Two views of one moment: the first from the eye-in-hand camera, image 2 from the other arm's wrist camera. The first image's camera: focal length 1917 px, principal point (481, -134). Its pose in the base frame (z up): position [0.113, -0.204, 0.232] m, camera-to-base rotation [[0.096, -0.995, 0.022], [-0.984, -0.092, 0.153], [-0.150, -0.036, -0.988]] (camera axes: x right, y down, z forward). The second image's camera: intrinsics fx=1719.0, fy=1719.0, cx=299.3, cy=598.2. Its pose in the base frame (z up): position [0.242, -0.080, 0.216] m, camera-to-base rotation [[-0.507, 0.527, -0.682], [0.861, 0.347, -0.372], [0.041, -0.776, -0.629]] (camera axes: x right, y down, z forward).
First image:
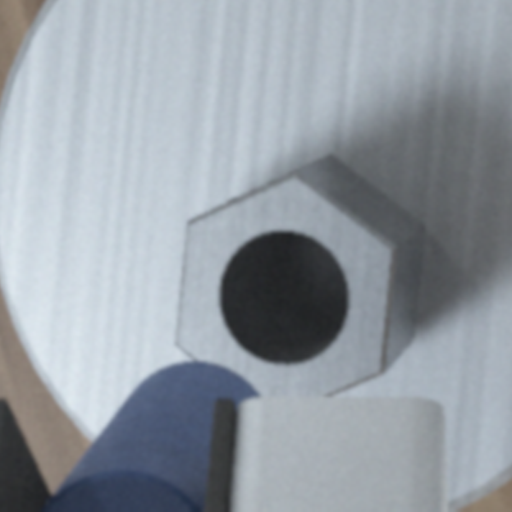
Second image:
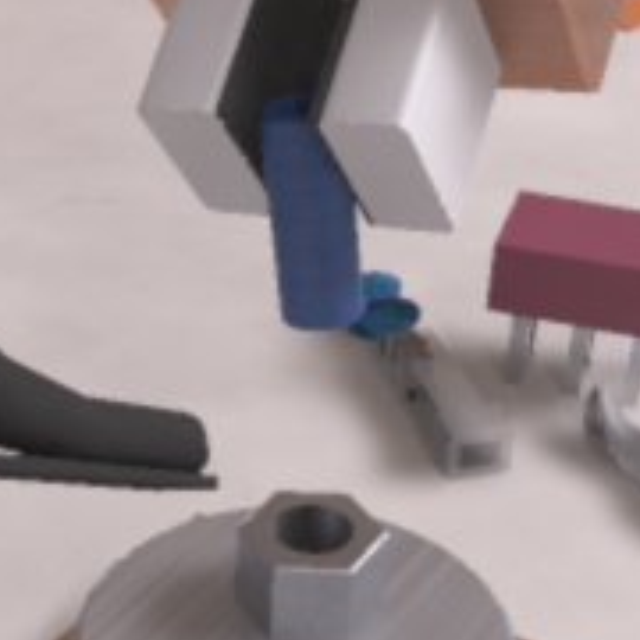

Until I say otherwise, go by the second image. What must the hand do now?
Swing the gripped bushing's tail end 8 degrees right and 3 degrees to the near side, pivoting on its tip. Shift the gripped bushing 4.1 mm to the near side. Then slide it straight in.
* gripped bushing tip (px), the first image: (194, 441)
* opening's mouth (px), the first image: (283, 297)
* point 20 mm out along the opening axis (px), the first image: (212, 349)
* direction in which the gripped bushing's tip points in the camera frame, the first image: [0.00, 0.04, 1.00]
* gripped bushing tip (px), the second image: (322, 312)
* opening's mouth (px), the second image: (313, 529)
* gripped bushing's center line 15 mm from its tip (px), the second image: (311, 197)
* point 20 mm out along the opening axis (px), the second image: (320, 401)
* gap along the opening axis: 30.4 mm
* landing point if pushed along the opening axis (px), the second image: (311, 510)
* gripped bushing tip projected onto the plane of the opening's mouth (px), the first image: (306, 343)
